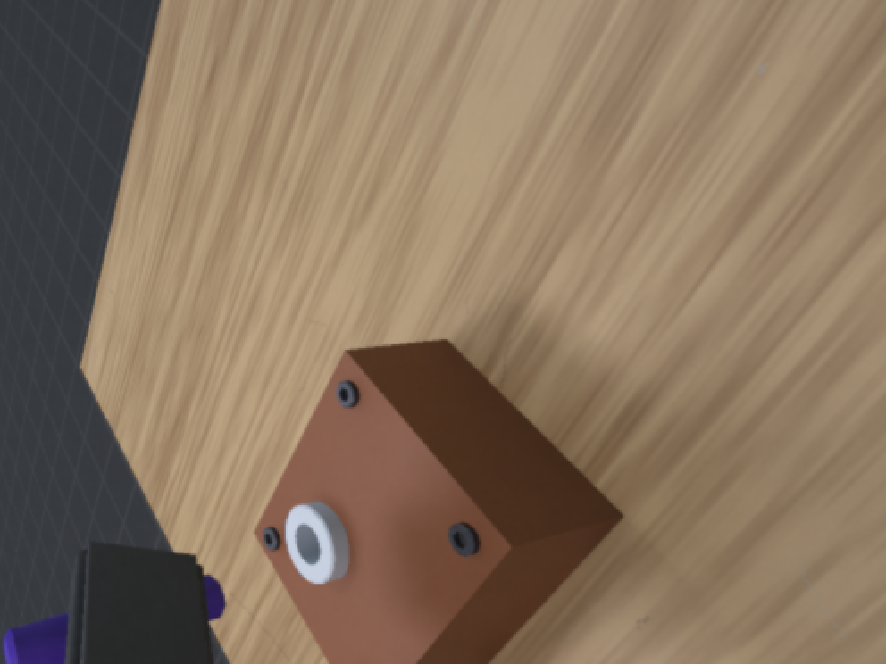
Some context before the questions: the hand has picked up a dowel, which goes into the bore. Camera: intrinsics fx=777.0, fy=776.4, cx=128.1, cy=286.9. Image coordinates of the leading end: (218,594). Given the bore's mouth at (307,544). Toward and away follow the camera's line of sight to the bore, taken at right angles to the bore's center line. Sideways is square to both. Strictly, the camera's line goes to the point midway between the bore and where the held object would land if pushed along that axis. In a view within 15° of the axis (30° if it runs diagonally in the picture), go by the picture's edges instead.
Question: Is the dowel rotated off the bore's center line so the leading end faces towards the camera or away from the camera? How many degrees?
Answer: towards, 6°
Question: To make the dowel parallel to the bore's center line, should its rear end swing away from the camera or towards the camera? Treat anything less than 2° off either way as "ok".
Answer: towards
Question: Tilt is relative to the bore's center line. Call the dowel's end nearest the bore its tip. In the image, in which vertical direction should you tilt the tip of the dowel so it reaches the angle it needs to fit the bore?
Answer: Down
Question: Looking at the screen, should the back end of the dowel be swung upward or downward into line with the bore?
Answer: upward
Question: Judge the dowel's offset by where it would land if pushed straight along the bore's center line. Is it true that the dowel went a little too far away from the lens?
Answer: No
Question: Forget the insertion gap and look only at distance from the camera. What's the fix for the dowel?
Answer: Move it away from the camera.
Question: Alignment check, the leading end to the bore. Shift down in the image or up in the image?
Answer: up
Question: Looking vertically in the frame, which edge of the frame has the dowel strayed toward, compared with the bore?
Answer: The bottom edge
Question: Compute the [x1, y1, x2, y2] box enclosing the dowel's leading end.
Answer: [211, 579, 225, 610]
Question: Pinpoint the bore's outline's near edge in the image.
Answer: (318,541)
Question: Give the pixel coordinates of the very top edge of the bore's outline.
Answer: (301,523)
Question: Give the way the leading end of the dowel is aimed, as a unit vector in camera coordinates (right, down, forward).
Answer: [0.93, -0.12, 0.34]
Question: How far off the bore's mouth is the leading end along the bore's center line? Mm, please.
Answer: 22.7 mm
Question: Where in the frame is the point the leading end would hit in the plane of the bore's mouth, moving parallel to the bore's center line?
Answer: (326,567)
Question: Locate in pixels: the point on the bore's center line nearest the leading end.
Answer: (201,569)
